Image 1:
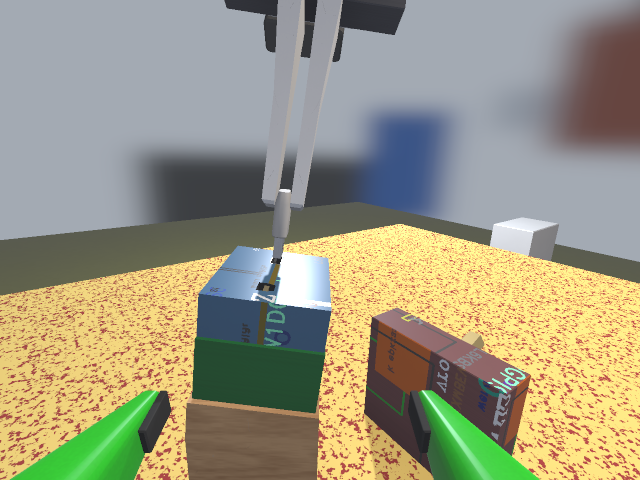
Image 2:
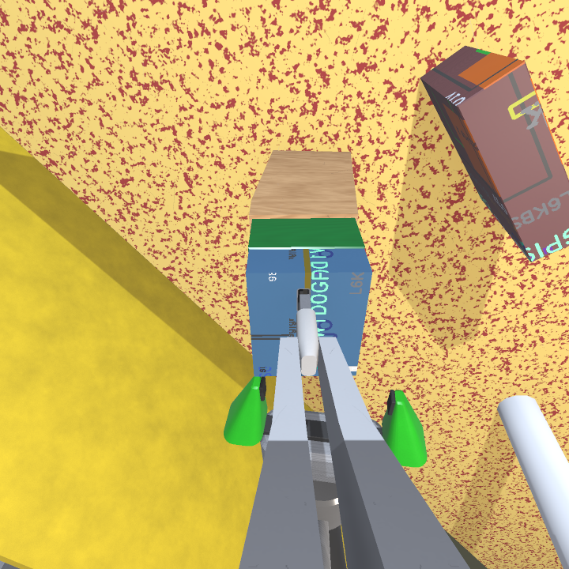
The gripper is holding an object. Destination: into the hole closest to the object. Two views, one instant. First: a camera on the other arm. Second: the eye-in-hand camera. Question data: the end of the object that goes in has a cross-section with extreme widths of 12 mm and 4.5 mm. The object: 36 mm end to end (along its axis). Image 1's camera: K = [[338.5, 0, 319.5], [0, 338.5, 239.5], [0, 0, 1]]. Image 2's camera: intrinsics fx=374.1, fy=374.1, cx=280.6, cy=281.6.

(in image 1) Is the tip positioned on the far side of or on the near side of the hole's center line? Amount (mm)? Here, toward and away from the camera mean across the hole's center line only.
0.0 mm
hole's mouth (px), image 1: [276, 259]
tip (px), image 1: [277, 254]
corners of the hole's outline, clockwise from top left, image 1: [273, 255], [282, 256], [280, 264], [270, 263]
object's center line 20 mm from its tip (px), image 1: [281, 220]
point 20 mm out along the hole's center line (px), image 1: [280, 225]
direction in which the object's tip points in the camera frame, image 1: [-0.14, 0.95, 0.27]
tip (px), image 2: [304, 304]
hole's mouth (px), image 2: [303, 300]
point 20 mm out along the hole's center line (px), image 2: [305, 330]
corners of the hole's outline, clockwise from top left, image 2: [297, 289], [309, 289], [308, 311], [297, 311]
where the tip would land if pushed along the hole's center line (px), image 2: [304, 300]
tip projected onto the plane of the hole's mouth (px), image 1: [277, 259]
